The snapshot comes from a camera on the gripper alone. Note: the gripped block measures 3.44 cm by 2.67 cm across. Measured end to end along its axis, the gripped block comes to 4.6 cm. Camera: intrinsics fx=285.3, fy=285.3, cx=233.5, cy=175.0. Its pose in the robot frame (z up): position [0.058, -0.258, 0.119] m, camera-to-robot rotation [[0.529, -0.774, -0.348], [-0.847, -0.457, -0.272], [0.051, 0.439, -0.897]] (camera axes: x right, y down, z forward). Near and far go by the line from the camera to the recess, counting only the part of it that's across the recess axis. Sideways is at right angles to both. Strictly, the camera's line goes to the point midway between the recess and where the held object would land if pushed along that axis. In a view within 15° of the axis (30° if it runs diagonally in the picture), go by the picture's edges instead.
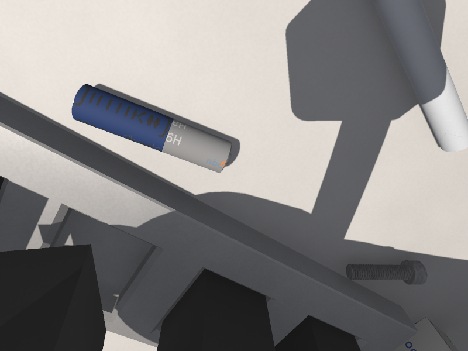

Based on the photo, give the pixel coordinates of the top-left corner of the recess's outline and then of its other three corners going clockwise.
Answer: (65, 211), (155, 250), (109, 317), (27, 288)

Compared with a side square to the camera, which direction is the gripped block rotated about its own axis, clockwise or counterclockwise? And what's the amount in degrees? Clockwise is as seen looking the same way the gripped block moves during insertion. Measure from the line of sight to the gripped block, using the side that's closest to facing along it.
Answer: Counterclockwise, 26.4 deg

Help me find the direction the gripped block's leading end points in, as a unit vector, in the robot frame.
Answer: [-0.10, 0.14, -0.98]

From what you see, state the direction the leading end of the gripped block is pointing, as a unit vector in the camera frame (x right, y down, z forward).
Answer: [-0.22, -0.41, 0.88]

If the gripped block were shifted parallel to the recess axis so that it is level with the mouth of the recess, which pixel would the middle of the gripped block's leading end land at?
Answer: (71, 262)

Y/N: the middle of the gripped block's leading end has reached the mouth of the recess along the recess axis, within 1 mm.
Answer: No

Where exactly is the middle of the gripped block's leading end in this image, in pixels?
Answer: (49, 296)

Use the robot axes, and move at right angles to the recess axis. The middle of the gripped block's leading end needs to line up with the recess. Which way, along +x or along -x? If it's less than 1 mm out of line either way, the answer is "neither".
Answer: neither

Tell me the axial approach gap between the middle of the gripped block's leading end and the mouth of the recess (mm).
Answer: 13.5 mm

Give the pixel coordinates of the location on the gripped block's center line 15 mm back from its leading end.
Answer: (27, 345)

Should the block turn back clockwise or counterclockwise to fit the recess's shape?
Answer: clockwise

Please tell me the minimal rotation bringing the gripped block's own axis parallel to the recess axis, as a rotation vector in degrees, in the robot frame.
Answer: [-8, -6, 0]

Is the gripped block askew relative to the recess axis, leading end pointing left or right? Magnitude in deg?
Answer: Left, 7.7 deg

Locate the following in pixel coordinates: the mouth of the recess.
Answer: (90, 270)

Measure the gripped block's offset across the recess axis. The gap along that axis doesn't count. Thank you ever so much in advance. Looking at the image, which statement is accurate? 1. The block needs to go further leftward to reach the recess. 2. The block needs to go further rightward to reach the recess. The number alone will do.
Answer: 2

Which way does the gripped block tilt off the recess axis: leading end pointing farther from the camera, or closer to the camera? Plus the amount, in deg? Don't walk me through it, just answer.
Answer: Farther, 6.4 deg

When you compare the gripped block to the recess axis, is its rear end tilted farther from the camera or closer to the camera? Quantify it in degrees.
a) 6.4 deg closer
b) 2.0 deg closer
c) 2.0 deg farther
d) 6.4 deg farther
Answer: a

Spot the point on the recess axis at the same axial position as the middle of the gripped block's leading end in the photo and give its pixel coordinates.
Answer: (71, 304)
